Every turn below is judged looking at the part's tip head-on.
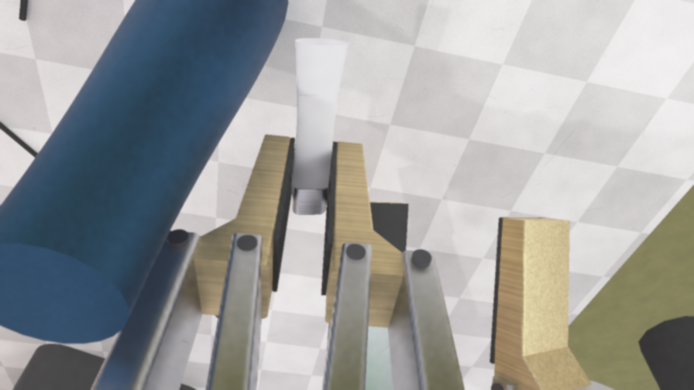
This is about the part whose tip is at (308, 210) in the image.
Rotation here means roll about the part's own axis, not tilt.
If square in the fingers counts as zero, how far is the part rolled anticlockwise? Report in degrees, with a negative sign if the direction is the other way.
-8
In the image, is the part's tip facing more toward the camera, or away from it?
away
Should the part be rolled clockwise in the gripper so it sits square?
no
